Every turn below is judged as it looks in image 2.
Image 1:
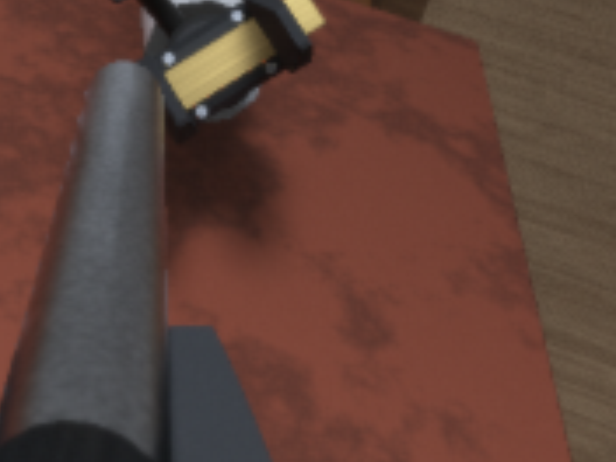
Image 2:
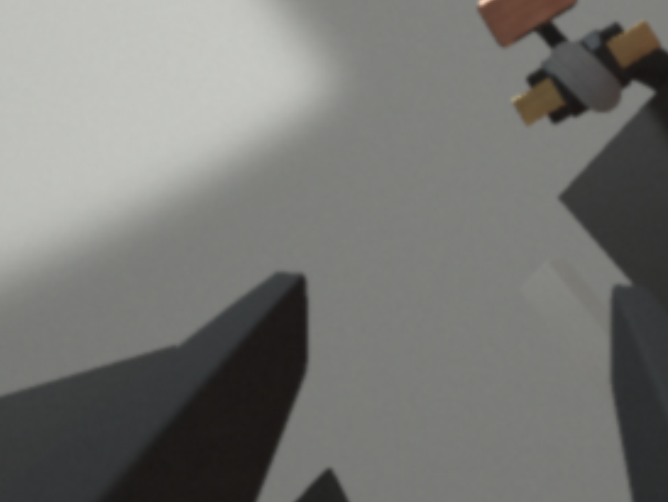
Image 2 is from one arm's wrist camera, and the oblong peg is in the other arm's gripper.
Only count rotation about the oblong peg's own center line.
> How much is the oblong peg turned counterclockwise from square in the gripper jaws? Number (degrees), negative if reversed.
14
